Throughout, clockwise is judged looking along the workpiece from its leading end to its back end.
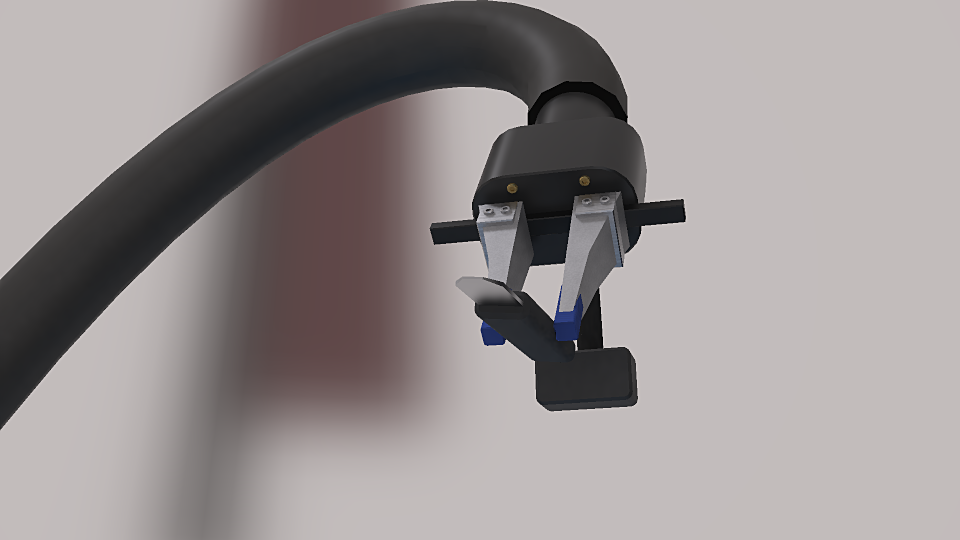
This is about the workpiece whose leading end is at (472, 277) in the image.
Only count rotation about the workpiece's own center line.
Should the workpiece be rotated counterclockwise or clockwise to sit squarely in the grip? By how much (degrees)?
6 degrees counterclockwise
